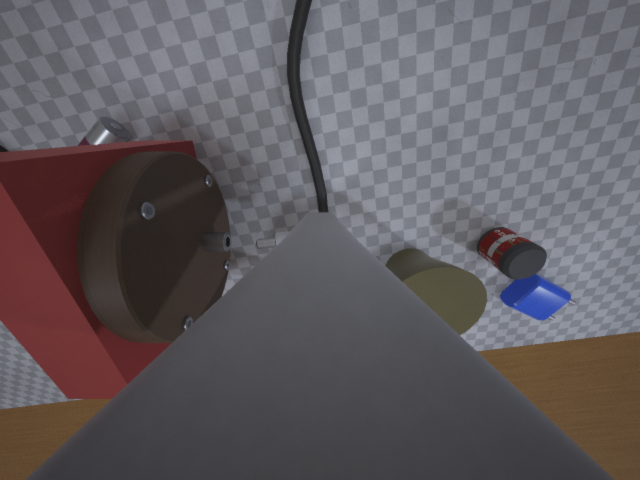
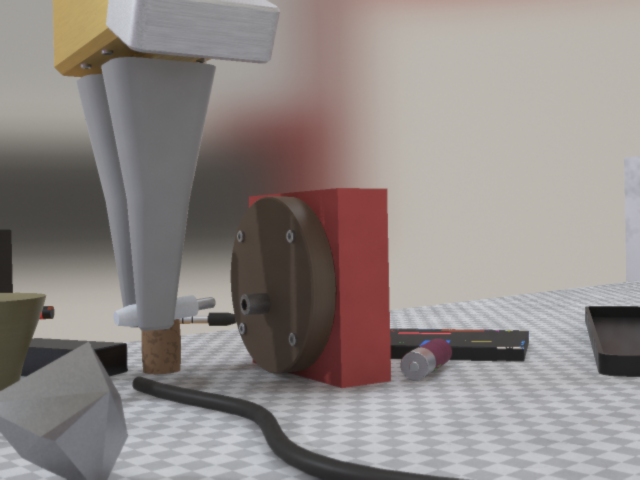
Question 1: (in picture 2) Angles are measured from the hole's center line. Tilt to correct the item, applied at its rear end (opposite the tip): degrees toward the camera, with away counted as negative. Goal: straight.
-4°
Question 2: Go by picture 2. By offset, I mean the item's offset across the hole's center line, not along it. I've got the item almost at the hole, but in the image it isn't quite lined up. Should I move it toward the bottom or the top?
bottom
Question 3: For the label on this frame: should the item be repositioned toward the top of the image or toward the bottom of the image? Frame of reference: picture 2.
Bottom
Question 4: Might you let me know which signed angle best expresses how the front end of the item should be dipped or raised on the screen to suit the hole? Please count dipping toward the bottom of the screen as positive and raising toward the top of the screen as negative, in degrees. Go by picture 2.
+5°
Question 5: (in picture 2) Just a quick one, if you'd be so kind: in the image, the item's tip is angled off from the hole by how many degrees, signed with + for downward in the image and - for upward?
-5°
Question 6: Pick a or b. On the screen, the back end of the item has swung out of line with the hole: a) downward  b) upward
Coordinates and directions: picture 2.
a
